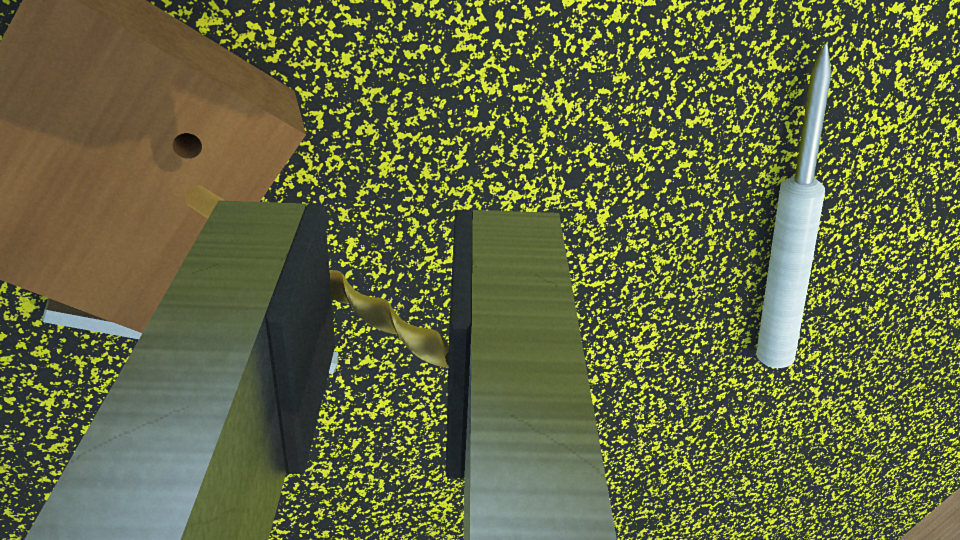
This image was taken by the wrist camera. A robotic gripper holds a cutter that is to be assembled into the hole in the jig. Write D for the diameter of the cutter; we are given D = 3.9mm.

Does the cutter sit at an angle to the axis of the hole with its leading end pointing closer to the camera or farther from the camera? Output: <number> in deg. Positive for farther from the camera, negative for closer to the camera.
+8
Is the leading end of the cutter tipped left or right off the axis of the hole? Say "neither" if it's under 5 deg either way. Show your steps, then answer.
Leading end at (194, 195)
50 mm back along its center line: (389, 319)
If it were straight, that would be at (189, 393)
The difference has a component of 199.0 px right
At about 8.54 px/mm, that's 199.0 / 8.54 = 23.3 mm
Its rear end leans asin(23.3 / 50) = 28° that way, so its leading end points left
Answer: left
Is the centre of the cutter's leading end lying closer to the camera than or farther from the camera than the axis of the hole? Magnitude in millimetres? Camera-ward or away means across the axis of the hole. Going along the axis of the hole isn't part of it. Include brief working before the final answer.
Leading end at (194, 195), hole at (187, 145)
Gap along the axis ≈ 7.2 mm
Pushed straight in, it lands at (195, 176)
Its miss has a component of 30.2 px farther from the camera
Scale that way ≈ 5.41 px/mm
Offset = 30.2 / 5.41 = 5.6 mm
Answer: farther, 5.6 mm
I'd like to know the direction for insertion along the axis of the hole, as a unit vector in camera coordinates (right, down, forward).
[-0.29, -0.52, 0.80]
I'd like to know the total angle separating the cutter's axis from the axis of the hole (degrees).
29 deg
